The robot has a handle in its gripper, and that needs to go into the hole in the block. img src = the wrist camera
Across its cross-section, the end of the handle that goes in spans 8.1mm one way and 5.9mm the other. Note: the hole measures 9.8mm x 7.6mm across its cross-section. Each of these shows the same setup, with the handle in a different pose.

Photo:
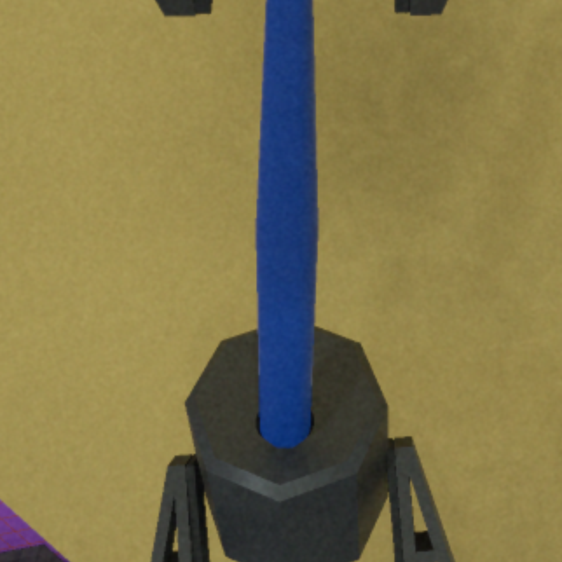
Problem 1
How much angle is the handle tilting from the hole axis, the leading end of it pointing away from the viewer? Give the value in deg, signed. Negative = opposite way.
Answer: 2

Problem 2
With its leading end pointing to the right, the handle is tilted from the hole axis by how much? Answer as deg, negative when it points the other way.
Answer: -3

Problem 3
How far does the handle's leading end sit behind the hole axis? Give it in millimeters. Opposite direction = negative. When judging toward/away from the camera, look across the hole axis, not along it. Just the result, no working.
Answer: -3.5
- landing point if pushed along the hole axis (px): (285, 440)

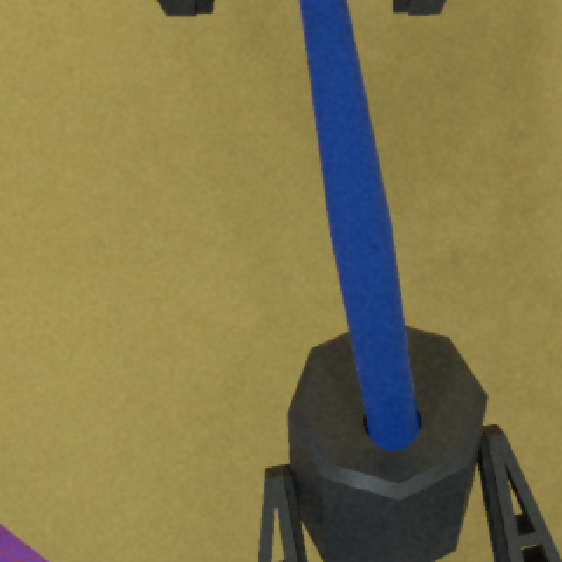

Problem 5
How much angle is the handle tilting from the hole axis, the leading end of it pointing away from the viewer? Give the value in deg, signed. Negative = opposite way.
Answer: 2

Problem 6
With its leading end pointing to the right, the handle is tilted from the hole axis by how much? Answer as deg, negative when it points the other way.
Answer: 6

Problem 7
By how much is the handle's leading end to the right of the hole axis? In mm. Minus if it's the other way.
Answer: 0.8

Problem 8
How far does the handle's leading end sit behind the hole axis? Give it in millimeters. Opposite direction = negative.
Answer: -5.1
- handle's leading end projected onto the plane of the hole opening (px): (394, 449)

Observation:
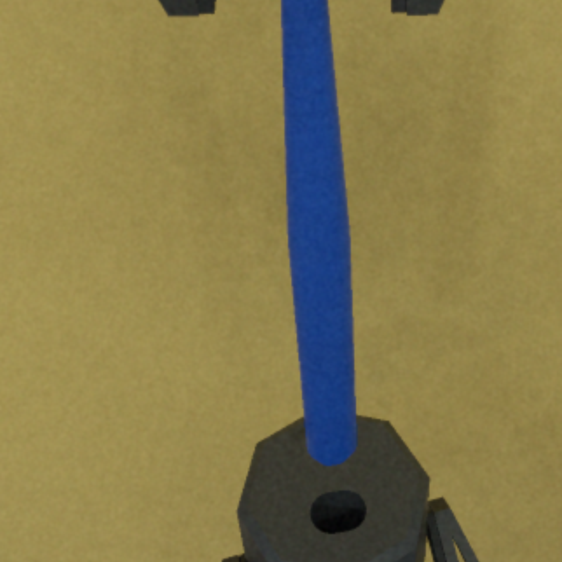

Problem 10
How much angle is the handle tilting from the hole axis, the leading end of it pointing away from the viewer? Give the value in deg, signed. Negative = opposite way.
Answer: 0

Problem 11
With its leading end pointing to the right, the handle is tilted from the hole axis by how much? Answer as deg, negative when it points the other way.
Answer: 0

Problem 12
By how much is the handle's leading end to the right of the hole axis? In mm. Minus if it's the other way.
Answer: -0.4

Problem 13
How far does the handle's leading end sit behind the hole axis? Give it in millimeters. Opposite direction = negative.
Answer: 0.5
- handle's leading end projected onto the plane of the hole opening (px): (336, 509)
